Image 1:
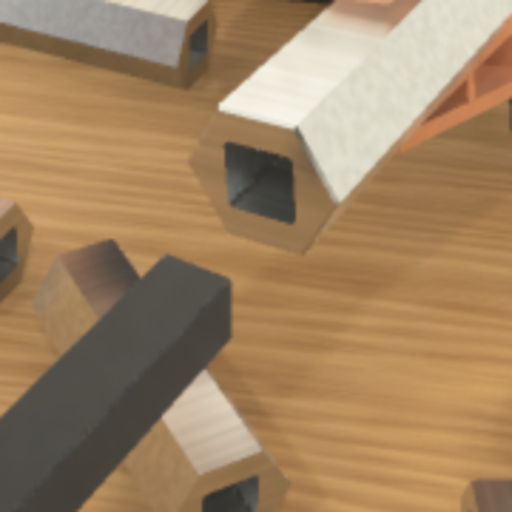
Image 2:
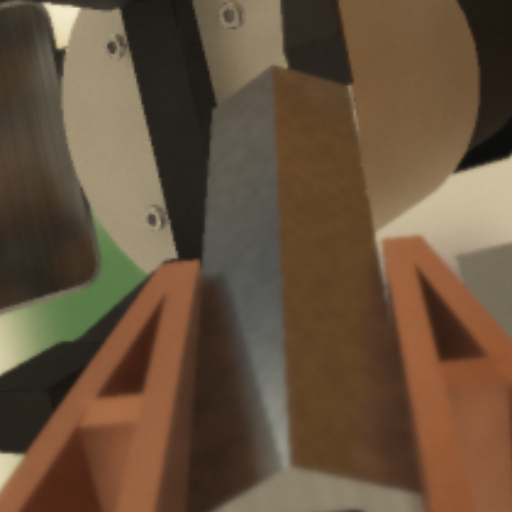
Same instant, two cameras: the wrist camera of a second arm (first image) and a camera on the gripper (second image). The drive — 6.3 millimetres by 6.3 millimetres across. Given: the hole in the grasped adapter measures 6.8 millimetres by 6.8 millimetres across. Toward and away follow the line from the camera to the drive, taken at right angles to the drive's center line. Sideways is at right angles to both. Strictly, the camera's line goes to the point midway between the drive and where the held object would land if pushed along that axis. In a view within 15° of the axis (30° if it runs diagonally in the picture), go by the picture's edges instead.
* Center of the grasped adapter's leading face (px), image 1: (259, 182)
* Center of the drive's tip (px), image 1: (197, 297)
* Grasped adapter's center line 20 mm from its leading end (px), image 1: (366, 75)
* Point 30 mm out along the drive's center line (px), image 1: (366, 118)
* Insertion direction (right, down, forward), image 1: [-0.48, 0.38, -0.79]
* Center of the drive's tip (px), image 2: (318, 66)
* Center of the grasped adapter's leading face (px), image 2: (287, 129)
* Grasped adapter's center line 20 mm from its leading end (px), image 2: (296, 280)
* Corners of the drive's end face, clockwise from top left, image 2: (282, 49), (340, 34), (354, 83), (297, 97)
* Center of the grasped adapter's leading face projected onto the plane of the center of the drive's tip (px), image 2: (283, 67)
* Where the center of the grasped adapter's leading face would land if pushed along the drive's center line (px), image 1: (186, 256)
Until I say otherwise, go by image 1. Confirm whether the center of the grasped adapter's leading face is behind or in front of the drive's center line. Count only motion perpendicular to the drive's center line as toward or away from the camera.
In front
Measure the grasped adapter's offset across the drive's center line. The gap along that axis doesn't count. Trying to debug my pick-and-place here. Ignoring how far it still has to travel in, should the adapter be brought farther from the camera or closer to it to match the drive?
Farther
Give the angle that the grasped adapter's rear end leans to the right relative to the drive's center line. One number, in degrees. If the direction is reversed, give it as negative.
0
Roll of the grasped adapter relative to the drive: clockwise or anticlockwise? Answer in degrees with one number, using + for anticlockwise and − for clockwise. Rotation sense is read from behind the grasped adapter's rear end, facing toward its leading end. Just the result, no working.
-5
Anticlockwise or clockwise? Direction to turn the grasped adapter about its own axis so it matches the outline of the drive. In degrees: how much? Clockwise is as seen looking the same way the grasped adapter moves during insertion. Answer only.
5° anticlockwise
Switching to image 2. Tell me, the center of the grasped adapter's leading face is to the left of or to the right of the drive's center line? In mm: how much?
4 mm left
